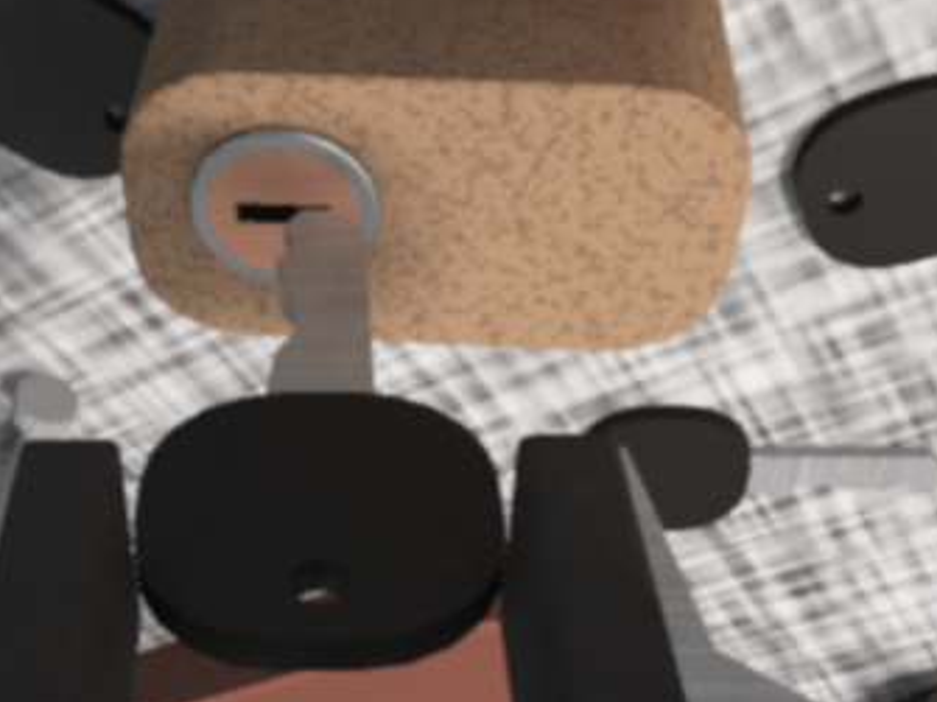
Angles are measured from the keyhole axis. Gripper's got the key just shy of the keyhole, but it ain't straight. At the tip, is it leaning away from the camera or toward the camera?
Away
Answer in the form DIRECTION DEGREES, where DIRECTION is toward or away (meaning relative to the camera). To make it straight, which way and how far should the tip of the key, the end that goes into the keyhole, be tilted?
toward 9
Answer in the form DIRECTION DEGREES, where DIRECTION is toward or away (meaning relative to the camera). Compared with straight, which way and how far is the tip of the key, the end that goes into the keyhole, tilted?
away 9
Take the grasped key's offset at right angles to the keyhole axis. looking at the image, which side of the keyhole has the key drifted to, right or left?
right
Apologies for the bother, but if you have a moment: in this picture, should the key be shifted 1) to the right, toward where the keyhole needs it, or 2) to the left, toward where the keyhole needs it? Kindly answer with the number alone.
2
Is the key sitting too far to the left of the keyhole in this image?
No
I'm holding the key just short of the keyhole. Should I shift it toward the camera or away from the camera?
I should shift it away from the camera.
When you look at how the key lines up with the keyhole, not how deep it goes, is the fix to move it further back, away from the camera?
Yes
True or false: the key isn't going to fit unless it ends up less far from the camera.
False
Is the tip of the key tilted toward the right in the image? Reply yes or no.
no
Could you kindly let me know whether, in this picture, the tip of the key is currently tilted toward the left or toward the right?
The tip is tilted toward the left.
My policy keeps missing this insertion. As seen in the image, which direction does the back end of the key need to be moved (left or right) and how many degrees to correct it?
Left, 4 degrees
